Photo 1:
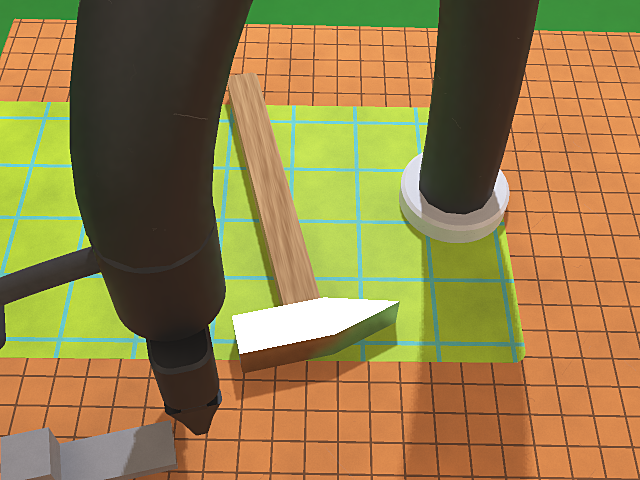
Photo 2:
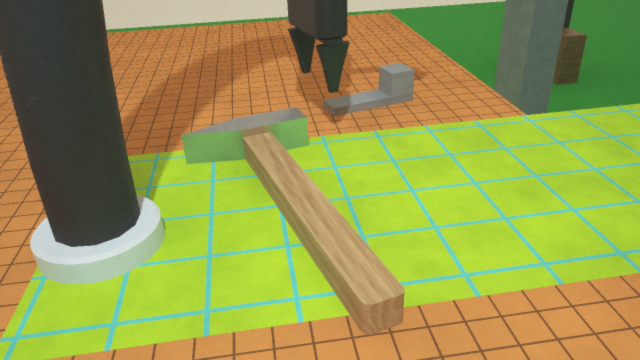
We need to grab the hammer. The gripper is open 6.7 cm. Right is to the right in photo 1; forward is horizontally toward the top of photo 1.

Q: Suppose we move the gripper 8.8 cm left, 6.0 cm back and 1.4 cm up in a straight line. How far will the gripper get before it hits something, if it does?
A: All the way
